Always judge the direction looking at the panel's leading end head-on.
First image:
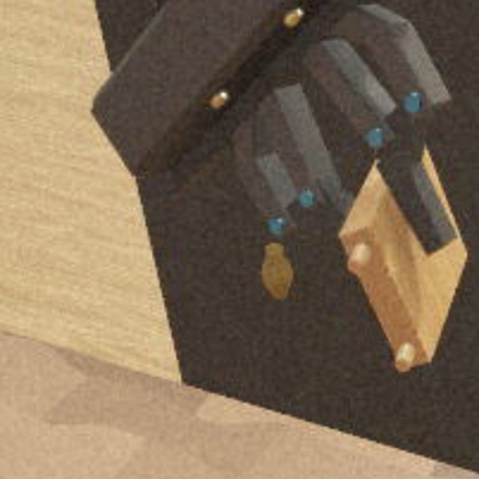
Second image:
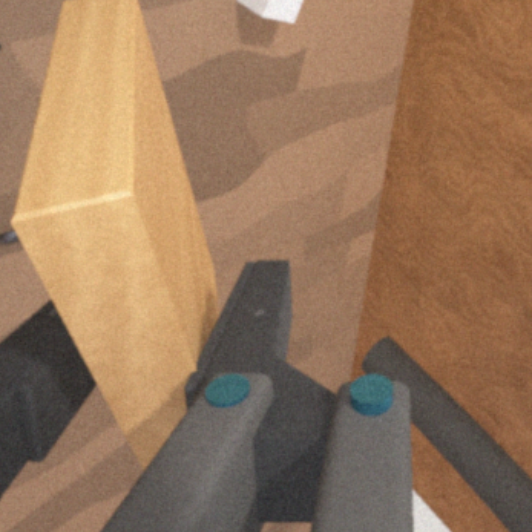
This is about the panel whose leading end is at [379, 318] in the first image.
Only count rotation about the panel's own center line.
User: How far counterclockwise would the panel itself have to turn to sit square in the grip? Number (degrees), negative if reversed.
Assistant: 19
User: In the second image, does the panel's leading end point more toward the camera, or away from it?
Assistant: Away
